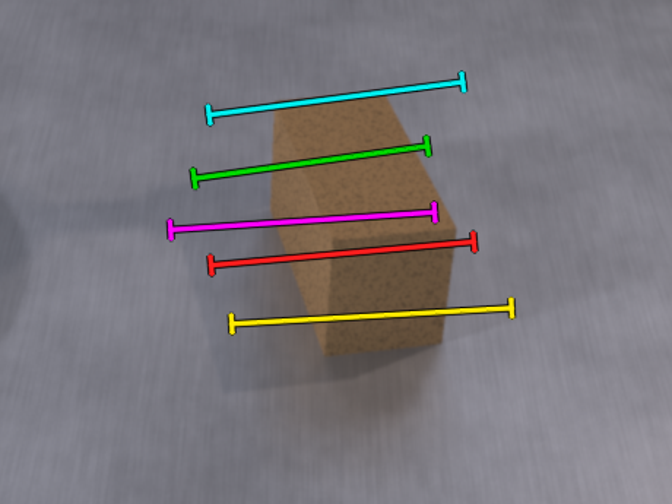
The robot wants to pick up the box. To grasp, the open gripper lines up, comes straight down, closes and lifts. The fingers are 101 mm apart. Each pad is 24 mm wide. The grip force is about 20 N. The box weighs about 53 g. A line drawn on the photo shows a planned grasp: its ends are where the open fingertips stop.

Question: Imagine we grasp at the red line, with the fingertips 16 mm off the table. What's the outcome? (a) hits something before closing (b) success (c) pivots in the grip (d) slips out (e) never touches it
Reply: b
